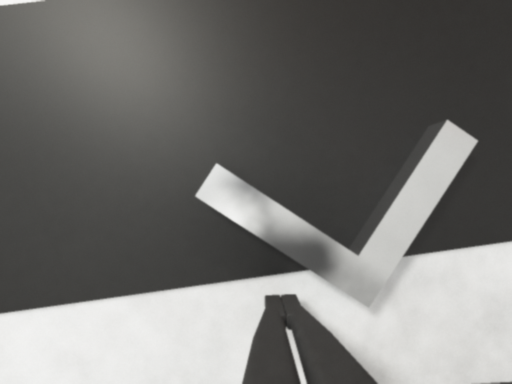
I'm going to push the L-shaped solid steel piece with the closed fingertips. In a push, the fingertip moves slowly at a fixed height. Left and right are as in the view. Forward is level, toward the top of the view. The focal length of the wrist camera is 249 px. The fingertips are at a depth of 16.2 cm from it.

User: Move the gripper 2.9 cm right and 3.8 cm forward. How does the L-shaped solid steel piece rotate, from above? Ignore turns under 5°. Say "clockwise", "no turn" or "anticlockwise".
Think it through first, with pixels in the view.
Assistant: The push goes from [280, 300] to [325, 242].
In the view, it goes mostly up.
The center of mass is at [344, 218].
The push's line passes through the center of mass.
Pushing up, through the center of mass, slides it with almost no turn.
Answer: no turn

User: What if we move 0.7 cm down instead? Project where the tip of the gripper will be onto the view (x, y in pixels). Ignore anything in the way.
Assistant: [279, 296]
